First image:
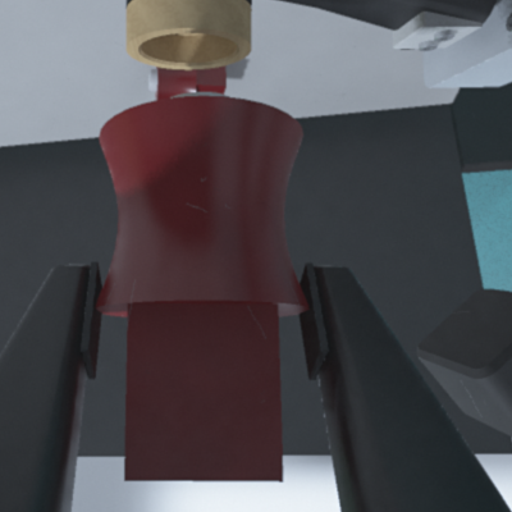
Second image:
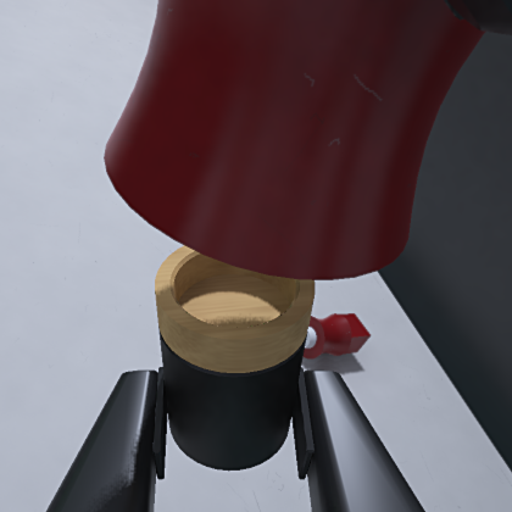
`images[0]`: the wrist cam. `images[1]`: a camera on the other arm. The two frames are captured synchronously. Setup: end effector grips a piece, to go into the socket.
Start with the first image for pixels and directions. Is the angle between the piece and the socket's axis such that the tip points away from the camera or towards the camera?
away
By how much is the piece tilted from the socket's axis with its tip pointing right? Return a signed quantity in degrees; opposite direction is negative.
0
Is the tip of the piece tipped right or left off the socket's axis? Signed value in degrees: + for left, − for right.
0
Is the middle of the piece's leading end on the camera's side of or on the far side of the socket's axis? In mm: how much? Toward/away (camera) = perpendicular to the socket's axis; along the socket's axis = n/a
camera's side, 1.1 mm
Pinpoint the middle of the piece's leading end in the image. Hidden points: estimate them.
(200, 112)
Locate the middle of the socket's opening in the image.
(188, 51)
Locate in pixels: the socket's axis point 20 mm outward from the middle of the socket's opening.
(188, 145)
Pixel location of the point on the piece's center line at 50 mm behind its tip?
(201, 350)
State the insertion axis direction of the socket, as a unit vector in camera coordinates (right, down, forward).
[0.00, -1.00, -0.04]
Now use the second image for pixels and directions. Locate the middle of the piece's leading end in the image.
(248, 222)
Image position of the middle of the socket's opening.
(234, 281)
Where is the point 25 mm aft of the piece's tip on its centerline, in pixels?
(307, 31)
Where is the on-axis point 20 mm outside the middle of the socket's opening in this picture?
(239, 170)
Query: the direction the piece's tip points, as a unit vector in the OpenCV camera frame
[-0.21, 0.66, 0.72]
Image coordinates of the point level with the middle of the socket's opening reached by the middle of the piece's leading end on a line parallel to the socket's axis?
(244, 291)
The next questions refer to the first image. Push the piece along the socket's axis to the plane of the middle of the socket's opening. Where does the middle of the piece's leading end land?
(200, 49)
